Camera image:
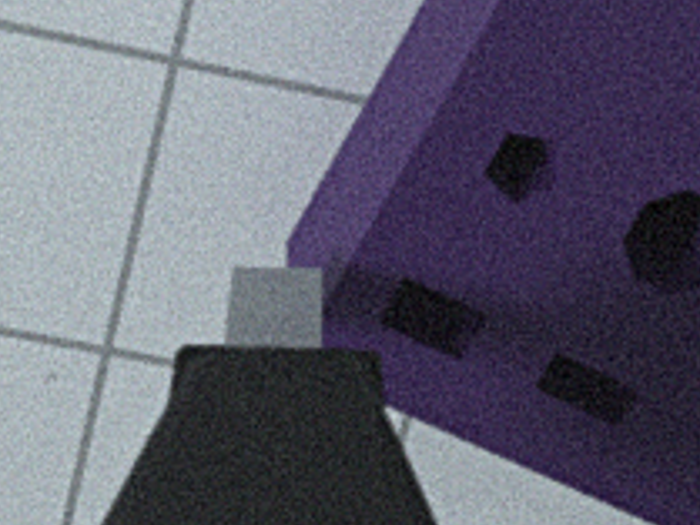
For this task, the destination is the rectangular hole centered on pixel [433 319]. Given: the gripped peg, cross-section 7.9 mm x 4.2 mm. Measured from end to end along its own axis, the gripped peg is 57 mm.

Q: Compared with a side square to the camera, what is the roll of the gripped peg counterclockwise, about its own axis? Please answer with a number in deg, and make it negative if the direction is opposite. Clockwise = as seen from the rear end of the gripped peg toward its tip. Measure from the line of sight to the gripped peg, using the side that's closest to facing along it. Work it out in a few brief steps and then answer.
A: Across its tip, its midline runs from (232, 285) to (320, 287)
Square to the camera, that would run from (232, 284) to (320, 288)
So it's rolled about 1° counterclockwise
So: 1
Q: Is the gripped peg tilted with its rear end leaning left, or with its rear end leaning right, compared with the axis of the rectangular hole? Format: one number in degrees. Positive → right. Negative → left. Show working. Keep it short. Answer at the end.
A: Tip at (276, 286)
10 mm back along its center line: (272, 352)
If it were straight, that would be at (277, 348)
The difference has a component of 5.3 px left
At about 12.04 px/mm, that's 5.3 / 12.04 = 0.4 mm
Its rear end leans asin(0.4 / 10) = 2° that way, so its tip points right
So: -2
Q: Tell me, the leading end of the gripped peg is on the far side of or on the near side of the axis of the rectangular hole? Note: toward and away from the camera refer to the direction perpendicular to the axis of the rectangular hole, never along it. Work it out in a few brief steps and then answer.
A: Tip at (276, 286), rectangular hole at (433, 319)
Gap along the axis ≈ 1.3 mm
Pushed straight in, it lands at (276, 279)
Its miss has a component of 60.9 px to the near side
Scale that way ≈ 9.81 px/mm
Offset = 60.9 / 9.81 = 6.2 mm
So: Near side
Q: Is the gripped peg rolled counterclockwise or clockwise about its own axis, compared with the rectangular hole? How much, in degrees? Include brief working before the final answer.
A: Across its tip, its midline runs from (232, 285) to (320, 287)
Matched to the rectangular hole, that would run from (237, 268) to (314, 304)
So it's rolled about 26° counterclockwise
So: Counterclockwise, 26°
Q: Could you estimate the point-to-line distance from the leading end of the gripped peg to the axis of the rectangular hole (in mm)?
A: 15.2 mm
